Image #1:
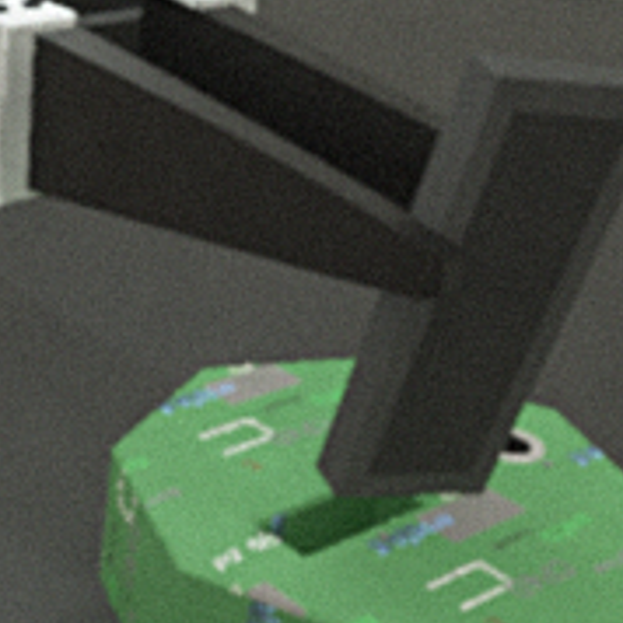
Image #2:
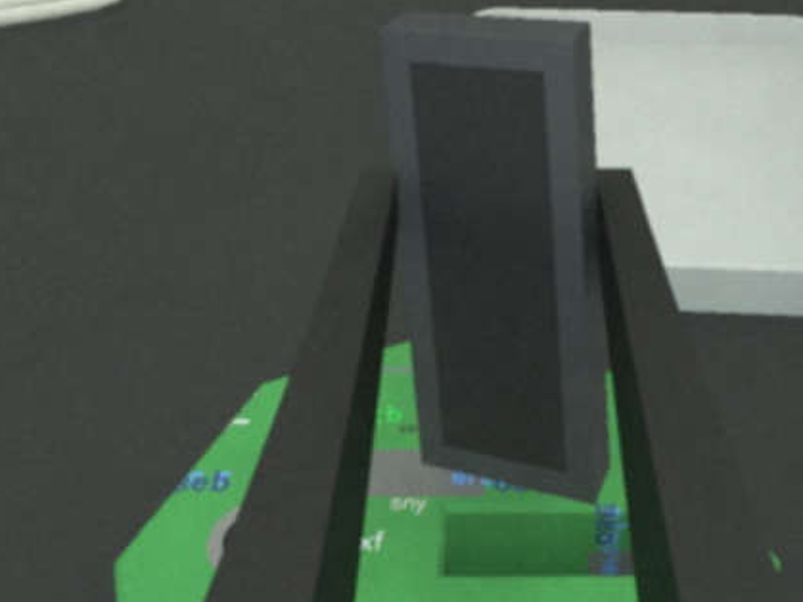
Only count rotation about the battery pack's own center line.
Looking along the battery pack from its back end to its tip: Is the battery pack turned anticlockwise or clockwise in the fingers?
Clockwise

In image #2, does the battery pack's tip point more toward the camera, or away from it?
Away

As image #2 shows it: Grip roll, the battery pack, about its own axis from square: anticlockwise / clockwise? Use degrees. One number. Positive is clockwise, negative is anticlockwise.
21

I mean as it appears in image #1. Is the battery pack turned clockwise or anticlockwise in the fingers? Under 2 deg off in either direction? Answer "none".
Clockwise
